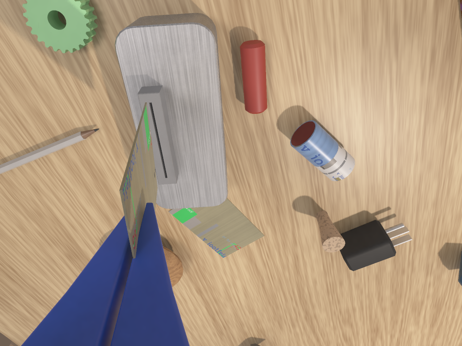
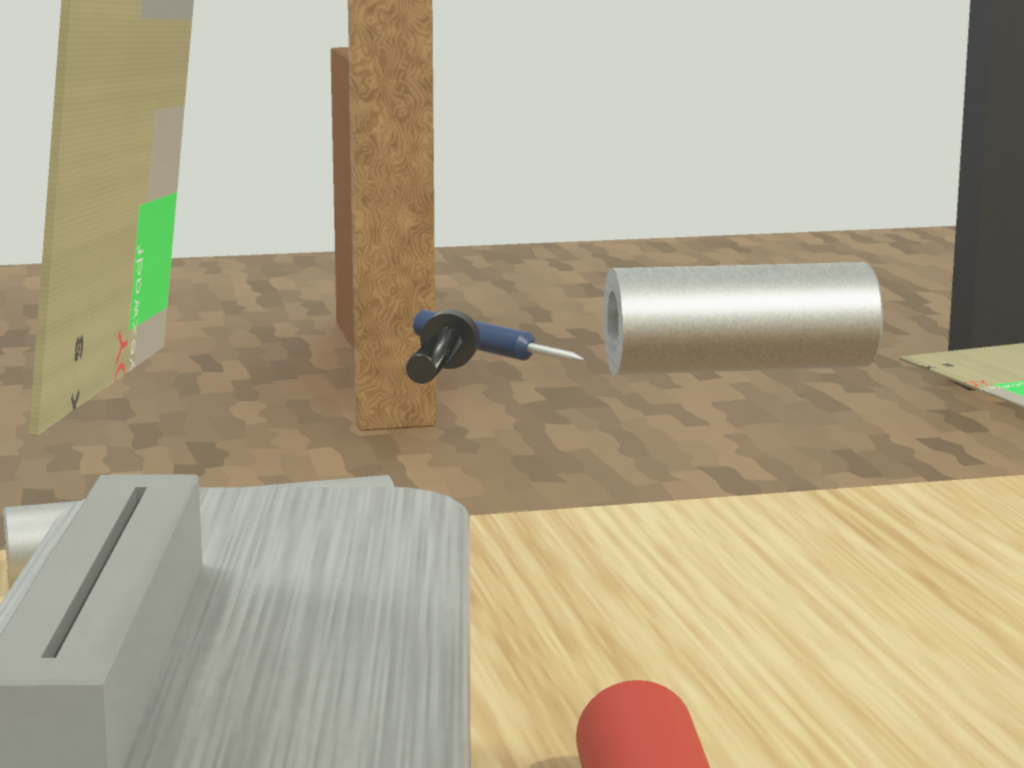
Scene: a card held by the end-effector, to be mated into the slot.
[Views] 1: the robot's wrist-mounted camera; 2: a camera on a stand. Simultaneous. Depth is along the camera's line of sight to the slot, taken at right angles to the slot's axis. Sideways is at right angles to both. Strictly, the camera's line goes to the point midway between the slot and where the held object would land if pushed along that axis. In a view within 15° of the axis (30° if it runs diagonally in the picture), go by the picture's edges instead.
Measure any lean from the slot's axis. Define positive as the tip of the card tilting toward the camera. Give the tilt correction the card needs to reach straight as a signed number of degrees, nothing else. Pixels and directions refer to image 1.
6
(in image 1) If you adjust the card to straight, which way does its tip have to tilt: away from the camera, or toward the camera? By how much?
Toward the camera, 6 degrees
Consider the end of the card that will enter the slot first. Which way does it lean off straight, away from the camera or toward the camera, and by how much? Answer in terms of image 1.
Away from the camera, 6°
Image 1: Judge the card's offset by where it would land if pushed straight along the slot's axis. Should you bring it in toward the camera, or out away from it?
Out away from it
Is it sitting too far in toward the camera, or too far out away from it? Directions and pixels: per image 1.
Too far in toward the camera
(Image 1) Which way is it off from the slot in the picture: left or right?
Left
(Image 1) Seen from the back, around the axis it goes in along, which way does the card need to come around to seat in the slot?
Counterclockwise
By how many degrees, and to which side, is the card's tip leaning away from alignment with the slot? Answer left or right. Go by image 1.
4 degrees, left
